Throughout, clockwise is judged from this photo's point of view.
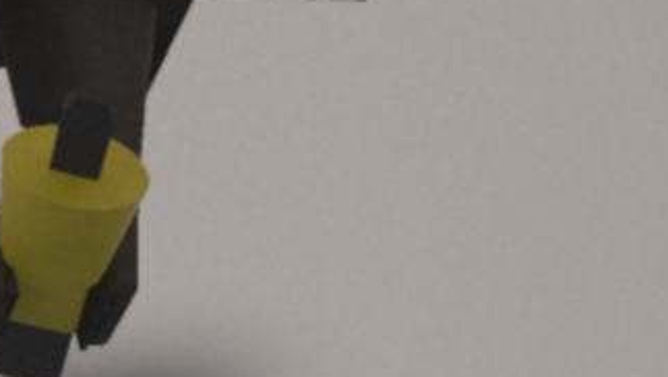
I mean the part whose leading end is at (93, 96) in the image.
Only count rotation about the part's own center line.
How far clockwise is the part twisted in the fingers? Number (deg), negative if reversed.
22.9
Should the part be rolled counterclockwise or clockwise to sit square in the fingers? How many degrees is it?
22.9° counterclockwise
